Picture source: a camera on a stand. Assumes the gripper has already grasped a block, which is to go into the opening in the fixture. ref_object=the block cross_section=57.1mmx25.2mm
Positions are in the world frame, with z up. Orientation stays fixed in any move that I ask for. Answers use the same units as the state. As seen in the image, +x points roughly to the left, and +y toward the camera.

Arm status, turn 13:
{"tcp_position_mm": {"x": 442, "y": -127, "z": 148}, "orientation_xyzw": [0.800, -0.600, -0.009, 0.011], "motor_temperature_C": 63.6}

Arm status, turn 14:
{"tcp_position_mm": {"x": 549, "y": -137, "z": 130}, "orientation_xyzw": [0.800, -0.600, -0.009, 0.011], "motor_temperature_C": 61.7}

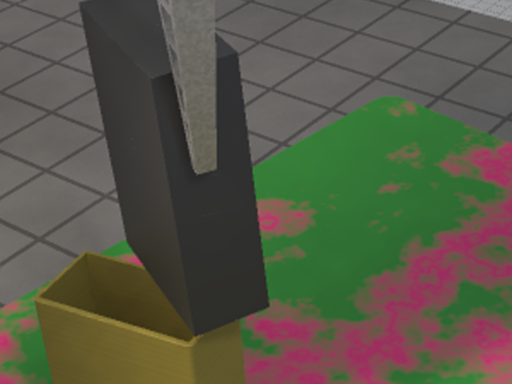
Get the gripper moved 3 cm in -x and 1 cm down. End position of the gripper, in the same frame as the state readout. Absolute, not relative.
{"x": 519, "y": -137, "z": 120}
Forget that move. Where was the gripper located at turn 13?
{"x": 442, "y": -127, "z": 148}
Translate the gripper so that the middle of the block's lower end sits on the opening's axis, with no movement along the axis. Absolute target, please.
{"x": 570, "y": -145, "z": 130}
